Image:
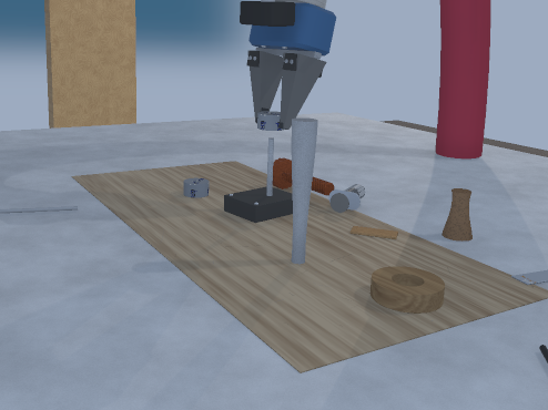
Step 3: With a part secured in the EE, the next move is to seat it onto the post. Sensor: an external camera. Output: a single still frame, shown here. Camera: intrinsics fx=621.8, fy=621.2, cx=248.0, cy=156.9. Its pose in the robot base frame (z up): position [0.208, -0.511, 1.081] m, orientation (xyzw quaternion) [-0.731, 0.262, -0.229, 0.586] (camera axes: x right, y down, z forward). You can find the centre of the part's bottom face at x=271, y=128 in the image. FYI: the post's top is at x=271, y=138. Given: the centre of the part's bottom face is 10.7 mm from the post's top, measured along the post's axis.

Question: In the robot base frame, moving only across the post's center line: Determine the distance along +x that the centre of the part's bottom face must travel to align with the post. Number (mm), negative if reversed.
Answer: 0.5

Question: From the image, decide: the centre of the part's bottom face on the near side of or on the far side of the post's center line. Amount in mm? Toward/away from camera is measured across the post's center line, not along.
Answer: Can't tell exactly from this view: probably between 7.0 mm to the near side and 22.0 mm to the far side. A closer look or another angle would help.

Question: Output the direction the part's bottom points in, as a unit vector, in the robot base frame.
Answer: [0.00, 0.01, -1.00]

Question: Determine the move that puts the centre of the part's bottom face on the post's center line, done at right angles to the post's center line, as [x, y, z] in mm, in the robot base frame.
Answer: [0.5, -0.2, 0.0]

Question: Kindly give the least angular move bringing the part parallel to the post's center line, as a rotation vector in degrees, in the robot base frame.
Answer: [-1, 0, 0]

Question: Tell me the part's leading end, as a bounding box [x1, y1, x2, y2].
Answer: [257, 126, 285, 131]

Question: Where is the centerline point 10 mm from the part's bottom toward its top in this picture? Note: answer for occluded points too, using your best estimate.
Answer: x=271, y=119

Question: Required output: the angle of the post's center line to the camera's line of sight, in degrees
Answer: 79.8

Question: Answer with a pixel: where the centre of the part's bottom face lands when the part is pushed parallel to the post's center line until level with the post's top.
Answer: x=270, y=138

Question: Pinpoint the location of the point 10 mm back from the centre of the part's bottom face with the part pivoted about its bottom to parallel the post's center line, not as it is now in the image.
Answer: x=271, y=119

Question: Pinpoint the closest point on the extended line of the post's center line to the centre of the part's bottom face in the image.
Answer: x=271, y=128
